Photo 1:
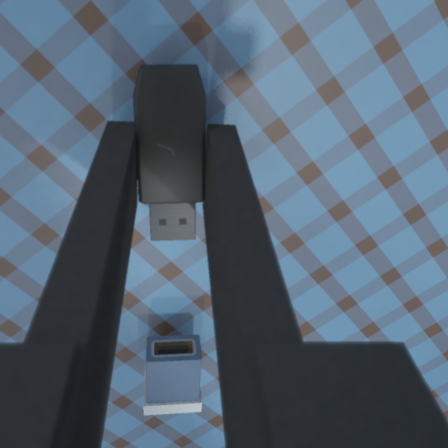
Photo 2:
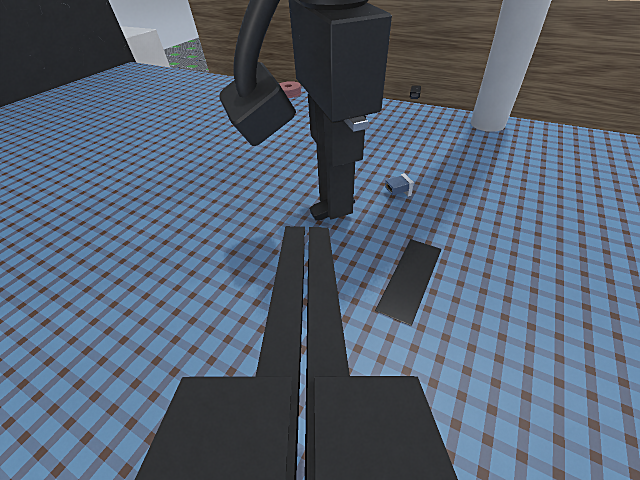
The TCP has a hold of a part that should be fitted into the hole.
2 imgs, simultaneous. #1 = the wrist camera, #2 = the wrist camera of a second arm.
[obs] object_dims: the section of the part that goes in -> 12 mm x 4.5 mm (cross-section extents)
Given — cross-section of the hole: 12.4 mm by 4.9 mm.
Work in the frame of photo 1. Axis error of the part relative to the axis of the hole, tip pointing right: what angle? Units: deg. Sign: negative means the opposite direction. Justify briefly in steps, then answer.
Tip at (173, 236)
30 mm back along its center line: (170, 129)
If it were straight, that would be at (176, 134)
The difference has a component of 6.2 px left
At about 4.12 px/mm, that's 6.2 / 4.12 = 1.5 mm
Its tail end leans asin(1.5 / 30) = 3° that way, so its tip points right
Answer: 3

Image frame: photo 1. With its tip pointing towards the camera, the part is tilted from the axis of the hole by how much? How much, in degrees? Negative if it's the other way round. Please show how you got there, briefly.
If it were straight, the part would be seen about 54° from end-on
It's seen about 60° from end-on
Its tail end leans 60 - 54 = 6° away from the camera, so its tip points towards the camera
Answer: 6

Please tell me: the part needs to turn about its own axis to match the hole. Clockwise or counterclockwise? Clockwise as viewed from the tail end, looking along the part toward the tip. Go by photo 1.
counterclockwise

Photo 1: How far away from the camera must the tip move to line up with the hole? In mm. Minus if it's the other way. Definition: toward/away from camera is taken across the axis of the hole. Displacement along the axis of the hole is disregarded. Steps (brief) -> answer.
Photo 1: tip at (173, 236), hole at (173, 347)
Photo 2: tip at (352, 197), hole at (389, 187)
Let g be the gap along the axis, d the offset away from photo 1's camera, and s the offset to the right in photo 1
s ≈ -1.2 mm
In photo 1 it looks 27.6 mm out along the axis: 0.65 g + 0.76 d = 27.6
In photo 2 it looks 38.3 mm out along the axis: 0.89 g + 0.31 d + 0.32 s = 38.3
Solving: g = 43.9 mm, d = -1.2 mm
Answer: 1.2
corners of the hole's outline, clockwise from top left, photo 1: (153, 342), (192, 340), (193, 353), (154, 355)
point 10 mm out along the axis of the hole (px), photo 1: (174, 324)
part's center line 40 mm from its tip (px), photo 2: (317, 212)
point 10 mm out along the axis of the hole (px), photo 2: (380, 189)
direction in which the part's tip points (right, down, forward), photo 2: [0.90, -0.39, 0.17]
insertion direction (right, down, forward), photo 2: [0.93, -0.29, 0.22]
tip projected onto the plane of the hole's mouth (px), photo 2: (389, 187)
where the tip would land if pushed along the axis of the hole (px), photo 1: (169, 350)

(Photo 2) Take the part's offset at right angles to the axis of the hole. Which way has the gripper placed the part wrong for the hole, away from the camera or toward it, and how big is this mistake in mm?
Toward the camera, 1.6 mm.
